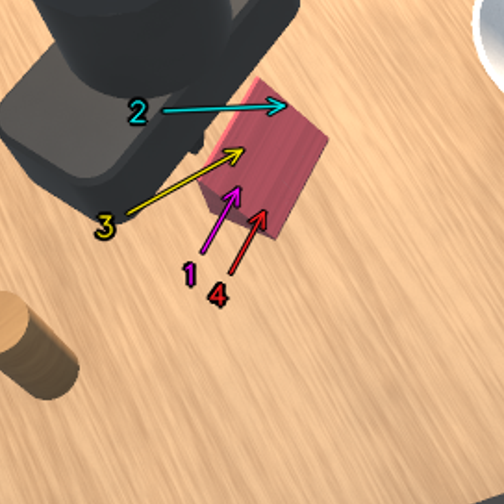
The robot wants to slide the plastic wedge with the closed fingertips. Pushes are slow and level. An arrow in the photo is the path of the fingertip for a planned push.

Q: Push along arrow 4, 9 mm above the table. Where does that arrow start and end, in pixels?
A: From [230, 273] to [263, 212]

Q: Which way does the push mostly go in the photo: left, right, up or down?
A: up

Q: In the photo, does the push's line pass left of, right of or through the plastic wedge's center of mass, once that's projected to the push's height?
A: Right of it

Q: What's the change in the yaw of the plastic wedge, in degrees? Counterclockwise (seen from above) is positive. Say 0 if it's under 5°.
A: 8
